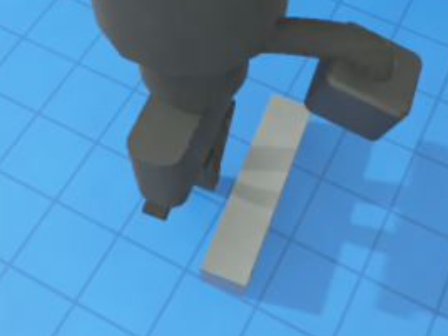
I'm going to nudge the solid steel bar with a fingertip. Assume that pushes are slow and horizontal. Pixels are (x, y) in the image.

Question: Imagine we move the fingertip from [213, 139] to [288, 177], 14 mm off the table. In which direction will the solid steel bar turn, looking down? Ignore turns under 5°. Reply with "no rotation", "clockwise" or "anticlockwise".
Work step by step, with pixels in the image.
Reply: In the image, it goes mostly right.
The center of mass is at [258, 191].
The push's line passes above the center of mass.
Pushing right, above the center of mass, turns it clockwise.
Answer: clockwise
